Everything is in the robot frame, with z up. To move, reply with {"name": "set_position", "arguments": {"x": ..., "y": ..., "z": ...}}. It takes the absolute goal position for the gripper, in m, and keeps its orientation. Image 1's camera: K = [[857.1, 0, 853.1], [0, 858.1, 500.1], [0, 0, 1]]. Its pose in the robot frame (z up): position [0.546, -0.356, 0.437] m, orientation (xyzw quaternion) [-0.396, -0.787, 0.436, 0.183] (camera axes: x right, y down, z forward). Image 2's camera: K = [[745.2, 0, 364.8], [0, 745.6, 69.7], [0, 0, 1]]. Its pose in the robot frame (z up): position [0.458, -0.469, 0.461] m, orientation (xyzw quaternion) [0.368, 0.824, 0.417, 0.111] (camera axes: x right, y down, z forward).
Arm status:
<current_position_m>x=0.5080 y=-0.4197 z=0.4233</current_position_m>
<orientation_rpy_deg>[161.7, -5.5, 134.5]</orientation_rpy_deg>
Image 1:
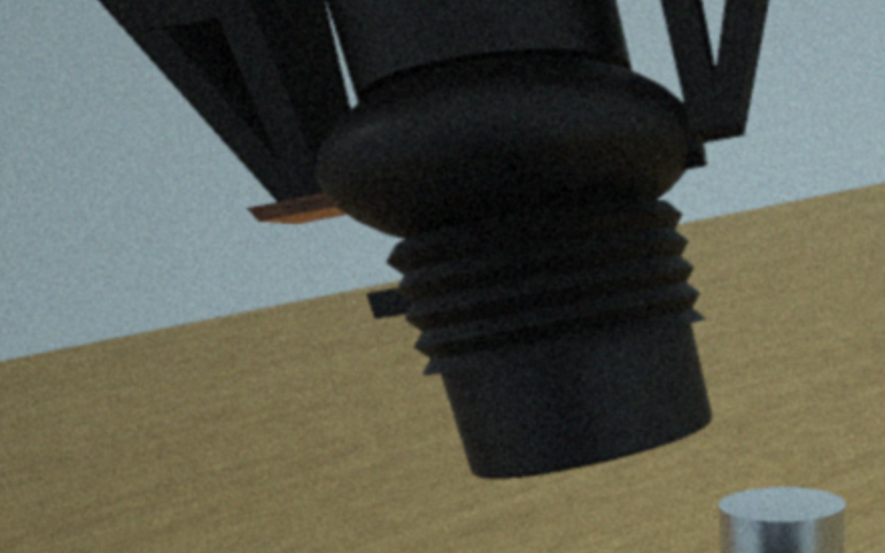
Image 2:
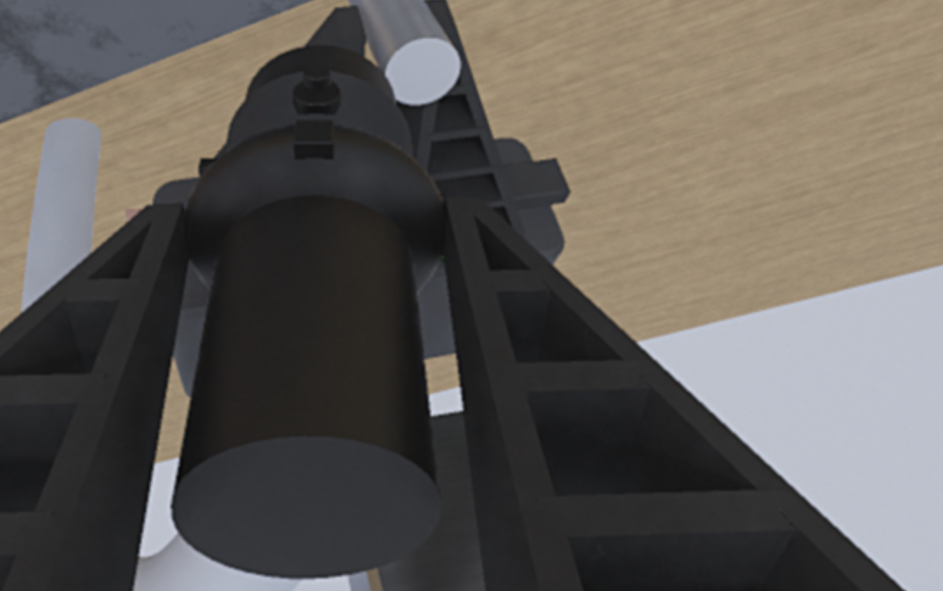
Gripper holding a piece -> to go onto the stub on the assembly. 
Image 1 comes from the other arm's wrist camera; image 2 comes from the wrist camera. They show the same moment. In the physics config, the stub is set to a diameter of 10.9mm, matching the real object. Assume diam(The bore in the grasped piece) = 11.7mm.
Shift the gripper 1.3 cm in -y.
{"name": "set_position", "arguments": {"x": 0.5080, "y": -0.4327, "z": 0.4233}}
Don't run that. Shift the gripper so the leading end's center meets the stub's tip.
{"name": "set_position", "arguments": {"x": 0.4992, "y": -0.4077, "z": 0.4170}}
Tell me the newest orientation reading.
[161.7, -5.5, 134.5]
